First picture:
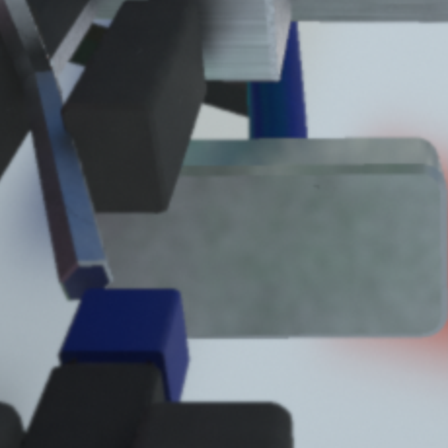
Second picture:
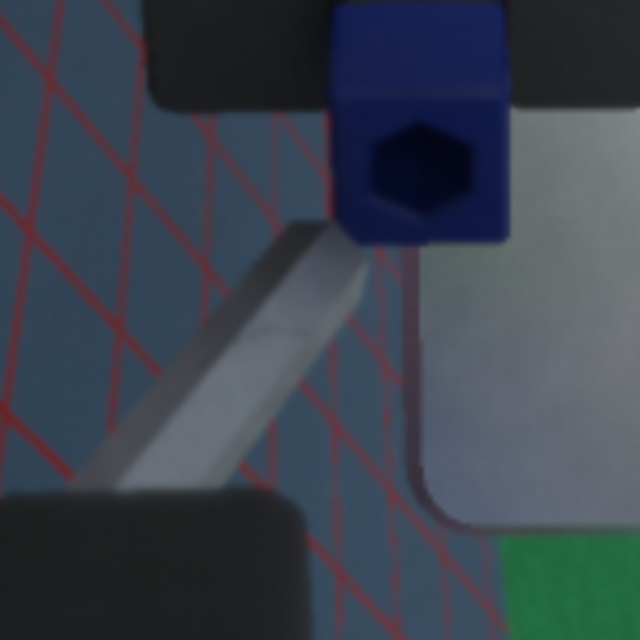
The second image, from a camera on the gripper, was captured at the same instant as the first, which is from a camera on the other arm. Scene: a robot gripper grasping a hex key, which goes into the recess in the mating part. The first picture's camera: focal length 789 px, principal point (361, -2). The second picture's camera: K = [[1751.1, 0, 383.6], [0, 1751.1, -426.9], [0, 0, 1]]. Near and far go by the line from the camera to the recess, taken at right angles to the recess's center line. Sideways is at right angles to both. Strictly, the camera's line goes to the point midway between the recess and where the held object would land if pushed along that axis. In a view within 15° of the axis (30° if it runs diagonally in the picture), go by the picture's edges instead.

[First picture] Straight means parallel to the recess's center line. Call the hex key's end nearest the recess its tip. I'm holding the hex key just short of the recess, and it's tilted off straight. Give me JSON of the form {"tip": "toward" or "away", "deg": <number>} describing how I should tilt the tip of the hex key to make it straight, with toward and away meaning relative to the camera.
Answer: {"tip": "away", "deg": 15}
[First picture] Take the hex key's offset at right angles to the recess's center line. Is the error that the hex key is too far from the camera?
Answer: No
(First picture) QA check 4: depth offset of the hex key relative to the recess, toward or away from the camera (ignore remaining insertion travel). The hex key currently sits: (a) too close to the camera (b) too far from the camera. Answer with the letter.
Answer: a
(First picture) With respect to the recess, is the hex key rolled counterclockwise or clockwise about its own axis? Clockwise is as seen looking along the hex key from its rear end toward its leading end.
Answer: Clockwise
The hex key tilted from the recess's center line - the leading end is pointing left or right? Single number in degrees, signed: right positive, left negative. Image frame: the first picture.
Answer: +22
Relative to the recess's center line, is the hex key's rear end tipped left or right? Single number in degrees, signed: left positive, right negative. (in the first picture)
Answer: +22
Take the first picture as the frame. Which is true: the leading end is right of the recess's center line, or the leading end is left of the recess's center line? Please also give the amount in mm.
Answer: Left, 5.1 mm
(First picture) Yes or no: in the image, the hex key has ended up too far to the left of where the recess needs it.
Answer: Yes
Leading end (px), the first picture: (87, 282)
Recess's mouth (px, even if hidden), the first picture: (139, 323)
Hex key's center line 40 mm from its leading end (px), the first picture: (39, 81)
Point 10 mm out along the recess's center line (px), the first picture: (166, 237)
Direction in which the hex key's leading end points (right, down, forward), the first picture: [0.44, 0.32, -0.84]
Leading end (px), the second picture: (328, 255)
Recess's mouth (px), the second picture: (420, 173)
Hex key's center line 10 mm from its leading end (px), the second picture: (204, 412)
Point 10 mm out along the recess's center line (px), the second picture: (422, 356)
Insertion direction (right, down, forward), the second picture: [0.01, -0.37, 0.93]
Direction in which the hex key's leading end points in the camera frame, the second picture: [0.45, -0.27, 0.85]
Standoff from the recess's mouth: 0.9 mm
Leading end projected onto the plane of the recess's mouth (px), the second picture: (329, 240)
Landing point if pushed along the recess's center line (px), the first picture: (83, 291)
